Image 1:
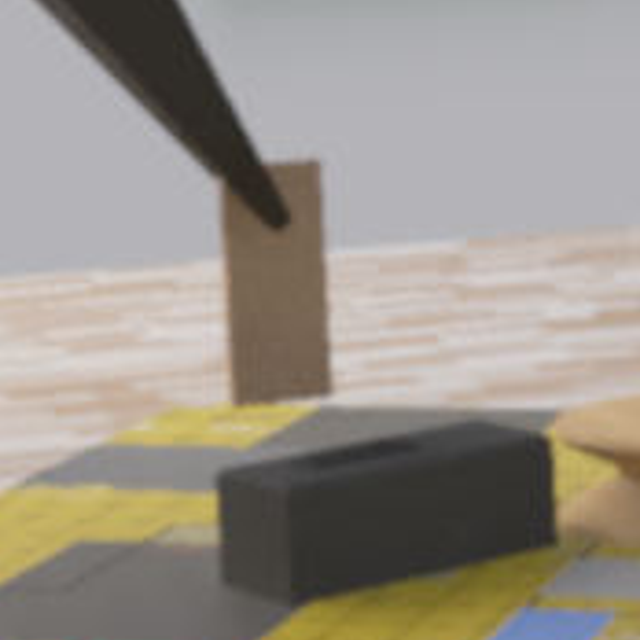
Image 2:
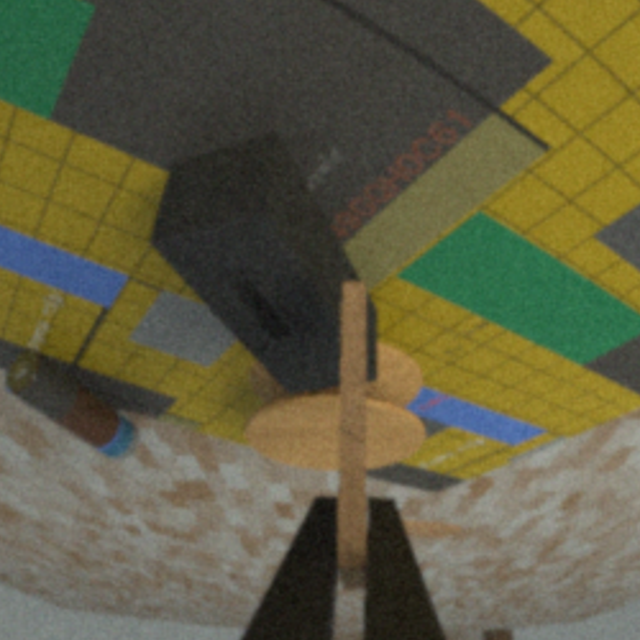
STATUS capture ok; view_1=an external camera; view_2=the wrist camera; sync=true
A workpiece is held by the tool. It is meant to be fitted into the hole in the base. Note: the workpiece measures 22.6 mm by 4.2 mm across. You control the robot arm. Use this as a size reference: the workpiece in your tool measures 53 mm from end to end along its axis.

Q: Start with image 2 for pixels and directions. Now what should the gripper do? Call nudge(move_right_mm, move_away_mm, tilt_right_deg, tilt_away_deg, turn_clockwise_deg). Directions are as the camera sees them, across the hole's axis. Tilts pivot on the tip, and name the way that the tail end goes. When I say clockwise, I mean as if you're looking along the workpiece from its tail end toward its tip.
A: nudge(-19.9, 12.5, 0, 0, -18)
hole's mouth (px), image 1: (354, 448)
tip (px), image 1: (281, 401)
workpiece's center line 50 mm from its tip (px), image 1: (269, 175)
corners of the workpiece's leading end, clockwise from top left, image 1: (229, 405), (327, 394), (333, 397), (234, 408)
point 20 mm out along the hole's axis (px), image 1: (350, 356)
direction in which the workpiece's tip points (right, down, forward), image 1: [0.05, 1.00, 0.04]
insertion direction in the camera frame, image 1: [0.05, 1.00, 0.04]
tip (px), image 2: (355, 315)
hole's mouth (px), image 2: (262, 312)
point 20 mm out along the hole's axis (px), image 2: (254, 391)
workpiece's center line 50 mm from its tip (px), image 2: (353, 564)
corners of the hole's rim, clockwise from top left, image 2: (227, 285), (248, 280), (293, 337), (274, 340)
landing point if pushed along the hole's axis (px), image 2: (355, 284)
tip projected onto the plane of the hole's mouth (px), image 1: (282, 436)
